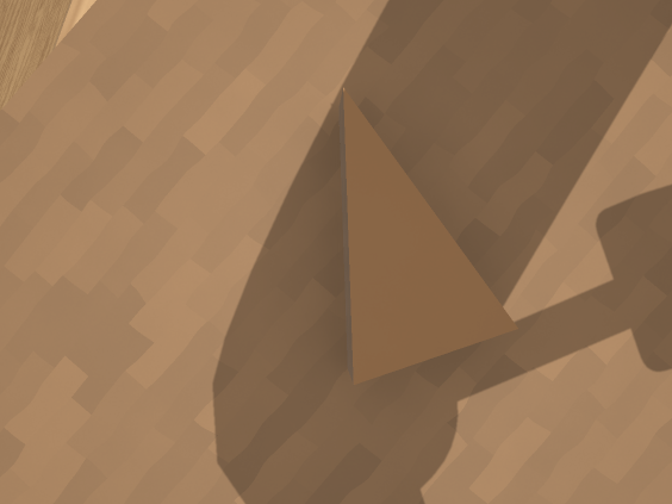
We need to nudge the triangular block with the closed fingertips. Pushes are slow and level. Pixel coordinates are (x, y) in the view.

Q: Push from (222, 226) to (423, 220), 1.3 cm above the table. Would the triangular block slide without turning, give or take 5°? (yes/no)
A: no

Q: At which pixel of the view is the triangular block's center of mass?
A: (398, 265)
